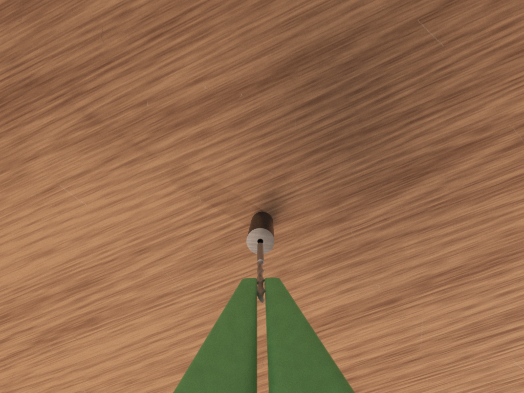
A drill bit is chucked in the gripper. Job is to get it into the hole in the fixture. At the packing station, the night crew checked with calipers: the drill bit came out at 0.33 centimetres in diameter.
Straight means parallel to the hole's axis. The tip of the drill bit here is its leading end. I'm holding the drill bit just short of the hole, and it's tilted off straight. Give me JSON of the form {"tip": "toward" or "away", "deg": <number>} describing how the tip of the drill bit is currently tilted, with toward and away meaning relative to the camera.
{"tip": "away", "deg": 3.7}

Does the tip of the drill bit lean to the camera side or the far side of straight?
It leans to the far side, by 3.7°.

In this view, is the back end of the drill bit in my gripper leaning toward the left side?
No

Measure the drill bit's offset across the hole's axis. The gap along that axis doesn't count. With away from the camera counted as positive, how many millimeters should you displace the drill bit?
2 mm
